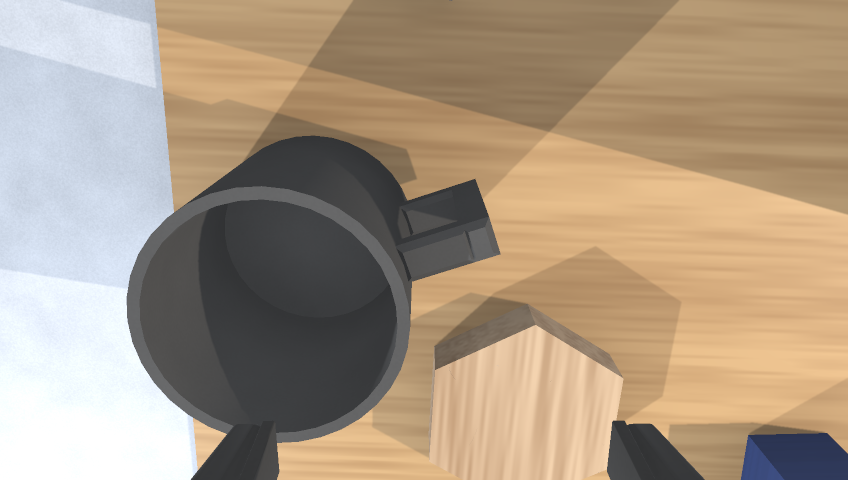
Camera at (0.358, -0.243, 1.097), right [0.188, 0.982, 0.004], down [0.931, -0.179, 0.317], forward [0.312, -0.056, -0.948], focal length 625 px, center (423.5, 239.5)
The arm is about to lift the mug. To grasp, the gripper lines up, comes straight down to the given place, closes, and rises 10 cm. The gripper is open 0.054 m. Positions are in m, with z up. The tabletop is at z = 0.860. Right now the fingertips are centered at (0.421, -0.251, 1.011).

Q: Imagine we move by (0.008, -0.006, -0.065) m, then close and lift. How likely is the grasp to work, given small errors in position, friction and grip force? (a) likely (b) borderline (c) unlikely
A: c
